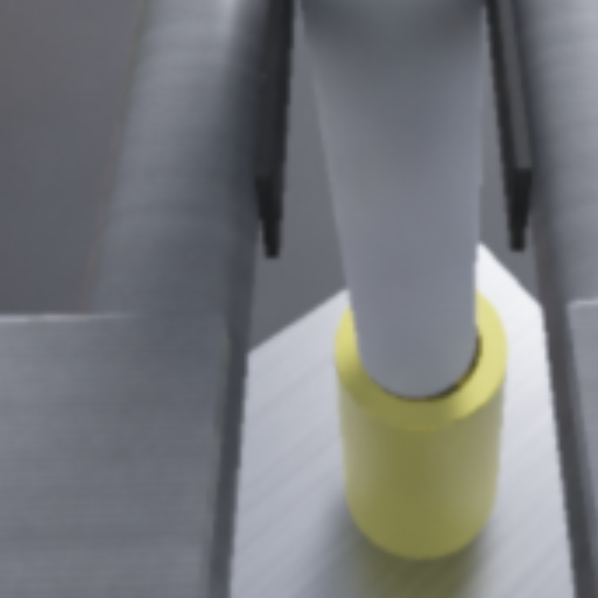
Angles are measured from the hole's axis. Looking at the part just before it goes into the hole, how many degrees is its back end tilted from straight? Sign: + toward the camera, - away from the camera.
+10.2°

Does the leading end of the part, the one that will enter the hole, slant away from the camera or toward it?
away

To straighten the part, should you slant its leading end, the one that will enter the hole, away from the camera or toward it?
toward

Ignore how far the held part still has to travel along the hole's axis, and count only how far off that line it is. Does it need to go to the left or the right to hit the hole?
right
